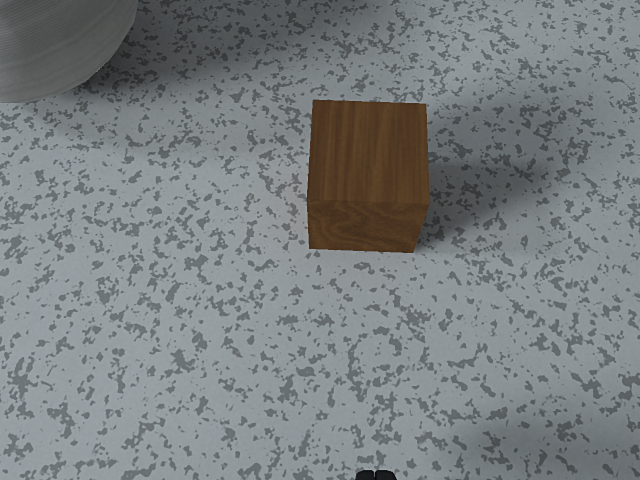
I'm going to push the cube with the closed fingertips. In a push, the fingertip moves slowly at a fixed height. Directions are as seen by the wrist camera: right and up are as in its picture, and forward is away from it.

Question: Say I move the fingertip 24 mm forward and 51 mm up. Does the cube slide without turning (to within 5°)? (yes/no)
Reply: yes

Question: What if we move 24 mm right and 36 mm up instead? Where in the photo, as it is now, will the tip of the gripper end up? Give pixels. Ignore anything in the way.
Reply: [499, 287]
